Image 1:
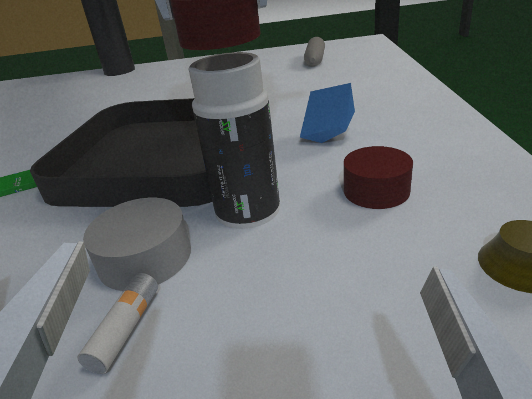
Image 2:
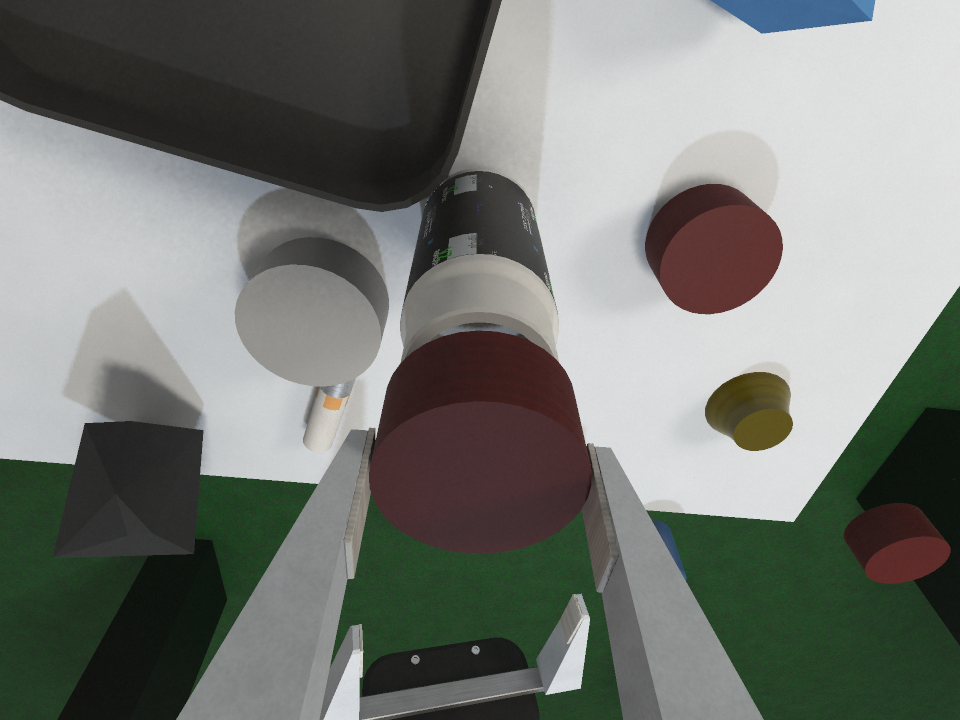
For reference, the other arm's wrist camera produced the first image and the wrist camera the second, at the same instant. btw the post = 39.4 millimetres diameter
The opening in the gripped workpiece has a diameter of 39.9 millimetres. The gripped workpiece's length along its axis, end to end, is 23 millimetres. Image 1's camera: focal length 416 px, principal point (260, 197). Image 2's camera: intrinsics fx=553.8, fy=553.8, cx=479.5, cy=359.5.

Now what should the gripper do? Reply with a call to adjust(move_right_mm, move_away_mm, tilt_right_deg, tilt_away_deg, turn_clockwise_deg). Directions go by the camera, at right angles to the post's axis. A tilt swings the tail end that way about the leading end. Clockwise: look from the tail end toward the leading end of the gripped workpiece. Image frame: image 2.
adjust(0.0, 0.2, 0, 0, 0)
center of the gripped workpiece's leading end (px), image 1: (220, 39)
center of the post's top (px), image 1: (223, 61)
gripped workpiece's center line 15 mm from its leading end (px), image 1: (215, 8)
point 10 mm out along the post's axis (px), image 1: (220, 42)
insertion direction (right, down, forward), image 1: [0.12, 0.83, 0.54]
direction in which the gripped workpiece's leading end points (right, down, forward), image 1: [0.12, 0.83, 0.54]
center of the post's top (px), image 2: (479, 378)
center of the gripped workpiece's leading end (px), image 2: (480, 409)
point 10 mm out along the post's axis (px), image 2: (479, 404)
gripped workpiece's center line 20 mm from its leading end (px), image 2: (480, 475)
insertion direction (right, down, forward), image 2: [0.00, -0.58, 0.81]
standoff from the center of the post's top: 12 mm
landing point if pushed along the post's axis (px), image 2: (479, 377)
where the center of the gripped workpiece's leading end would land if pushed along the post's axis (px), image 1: (223, 61)
